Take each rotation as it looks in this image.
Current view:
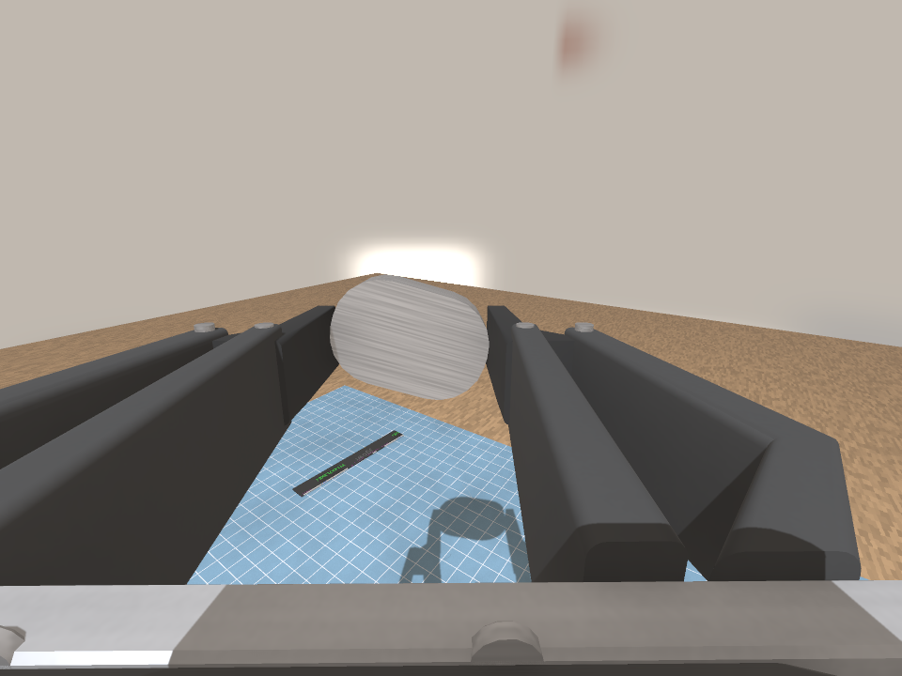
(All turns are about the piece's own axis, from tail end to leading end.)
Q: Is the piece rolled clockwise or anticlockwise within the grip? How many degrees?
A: Clockwise, 16°
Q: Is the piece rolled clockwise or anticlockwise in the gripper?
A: Clockwise
